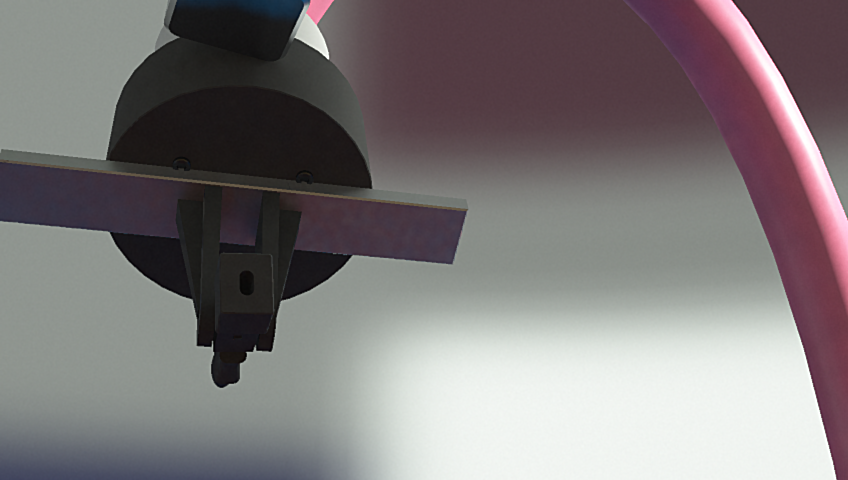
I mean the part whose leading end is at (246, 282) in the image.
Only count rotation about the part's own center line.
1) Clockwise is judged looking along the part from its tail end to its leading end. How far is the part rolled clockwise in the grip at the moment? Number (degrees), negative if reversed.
+5
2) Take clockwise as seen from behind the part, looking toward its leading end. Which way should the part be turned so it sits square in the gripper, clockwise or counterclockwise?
Counterclockwise
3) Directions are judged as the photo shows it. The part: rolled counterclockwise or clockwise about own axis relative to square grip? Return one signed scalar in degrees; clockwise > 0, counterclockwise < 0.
-5
